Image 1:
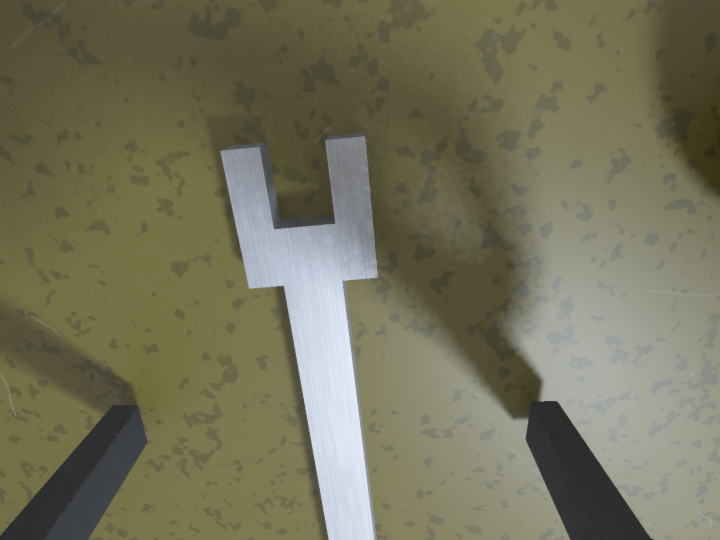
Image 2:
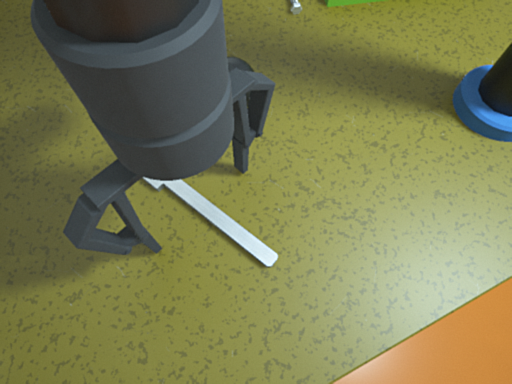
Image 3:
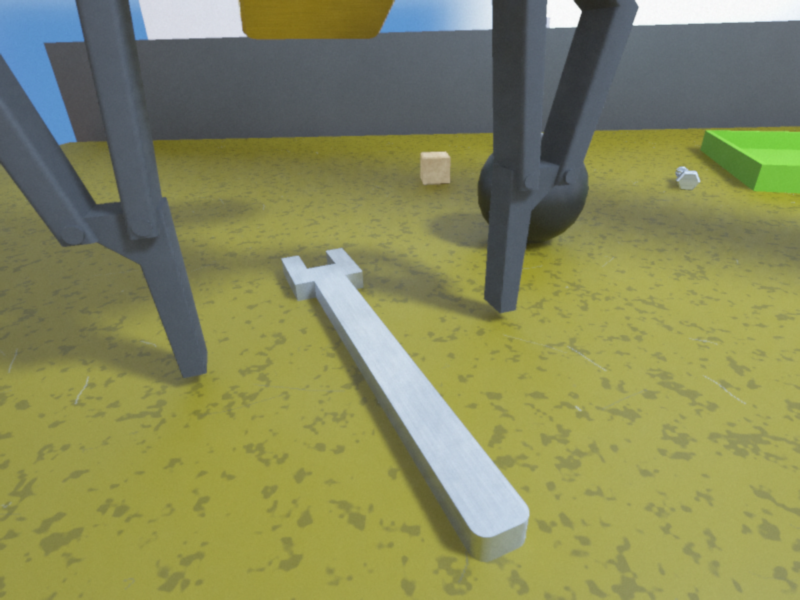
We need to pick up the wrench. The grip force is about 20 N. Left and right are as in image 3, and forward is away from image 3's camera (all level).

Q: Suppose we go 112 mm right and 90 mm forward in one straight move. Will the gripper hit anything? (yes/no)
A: yes
